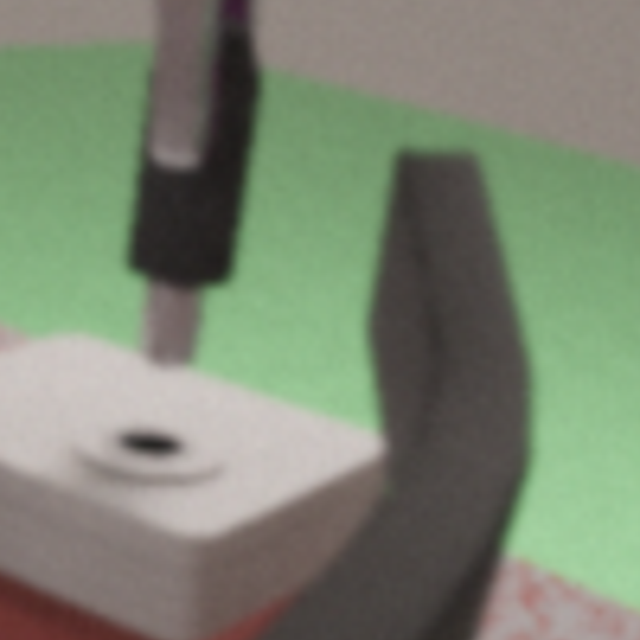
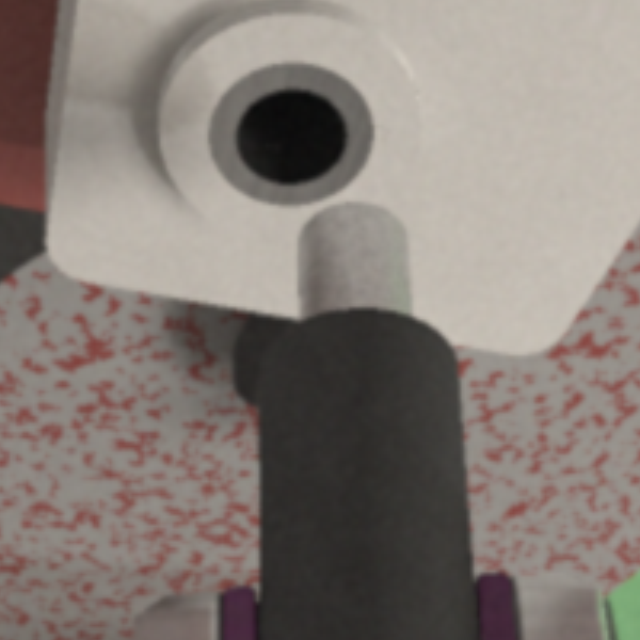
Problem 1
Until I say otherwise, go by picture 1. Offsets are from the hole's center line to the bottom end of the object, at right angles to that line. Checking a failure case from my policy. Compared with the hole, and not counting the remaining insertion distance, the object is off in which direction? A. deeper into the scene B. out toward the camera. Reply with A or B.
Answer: A

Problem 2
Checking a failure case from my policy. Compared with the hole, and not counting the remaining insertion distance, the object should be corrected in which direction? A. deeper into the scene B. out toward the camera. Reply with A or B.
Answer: B

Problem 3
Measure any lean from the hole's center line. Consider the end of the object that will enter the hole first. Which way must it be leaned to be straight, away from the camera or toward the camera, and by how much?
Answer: Toward the camera, 4.1°

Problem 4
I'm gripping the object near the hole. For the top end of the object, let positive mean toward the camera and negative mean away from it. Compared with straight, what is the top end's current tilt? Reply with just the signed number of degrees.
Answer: 4.1

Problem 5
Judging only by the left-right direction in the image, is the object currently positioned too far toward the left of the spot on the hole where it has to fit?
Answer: No
